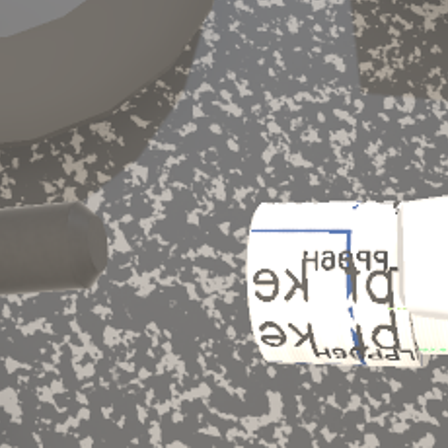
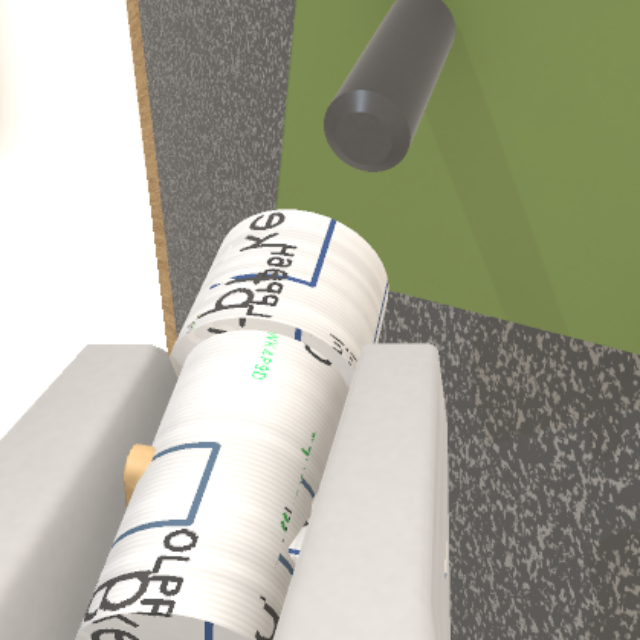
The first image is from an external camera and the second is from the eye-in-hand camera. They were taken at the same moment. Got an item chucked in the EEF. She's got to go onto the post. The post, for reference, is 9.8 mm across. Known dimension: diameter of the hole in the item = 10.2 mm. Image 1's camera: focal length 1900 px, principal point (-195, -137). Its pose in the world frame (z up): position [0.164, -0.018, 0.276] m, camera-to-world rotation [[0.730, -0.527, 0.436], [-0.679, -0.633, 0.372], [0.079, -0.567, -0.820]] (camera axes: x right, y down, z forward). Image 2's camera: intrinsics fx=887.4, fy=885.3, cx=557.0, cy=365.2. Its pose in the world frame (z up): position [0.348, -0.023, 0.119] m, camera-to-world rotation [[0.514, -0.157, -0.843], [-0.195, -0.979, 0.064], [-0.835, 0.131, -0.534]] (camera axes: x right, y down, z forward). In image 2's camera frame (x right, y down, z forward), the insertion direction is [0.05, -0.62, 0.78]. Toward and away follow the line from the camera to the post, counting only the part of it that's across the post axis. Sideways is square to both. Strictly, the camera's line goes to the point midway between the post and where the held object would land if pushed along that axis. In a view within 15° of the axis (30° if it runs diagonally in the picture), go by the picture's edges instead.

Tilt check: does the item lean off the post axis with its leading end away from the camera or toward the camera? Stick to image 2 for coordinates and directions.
Toward

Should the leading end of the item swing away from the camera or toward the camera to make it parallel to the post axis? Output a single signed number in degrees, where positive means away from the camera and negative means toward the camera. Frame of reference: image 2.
+2.6

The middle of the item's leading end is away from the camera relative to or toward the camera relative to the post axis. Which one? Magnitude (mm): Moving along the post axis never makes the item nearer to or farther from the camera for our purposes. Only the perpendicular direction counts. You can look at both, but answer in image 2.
6.4 mm away

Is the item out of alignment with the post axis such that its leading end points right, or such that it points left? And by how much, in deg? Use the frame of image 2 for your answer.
4.8° left

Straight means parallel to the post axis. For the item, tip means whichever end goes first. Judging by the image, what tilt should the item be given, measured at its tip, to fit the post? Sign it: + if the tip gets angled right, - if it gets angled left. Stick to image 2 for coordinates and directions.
4.8°
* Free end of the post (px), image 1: (98, 243)
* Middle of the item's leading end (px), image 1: (265, 281)
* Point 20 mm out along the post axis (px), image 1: (274, 227)
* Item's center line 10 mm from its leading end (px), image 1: (362, 283)
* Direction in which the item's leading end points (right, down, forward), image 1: [-0.89, 0.08, 0.44]
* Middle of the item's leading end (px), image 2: (304, 278)
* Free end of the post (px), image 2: (363, 138)
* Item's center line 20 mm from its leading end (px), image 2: (254, 428)
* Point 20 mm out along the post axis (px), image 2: (316, 229)
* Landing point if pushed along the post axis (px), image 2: (349, 187)
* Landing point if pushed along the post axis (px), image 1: (93, 294)

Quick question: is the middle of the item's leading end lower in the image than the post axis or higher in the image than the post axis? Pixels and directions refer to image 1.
Lower
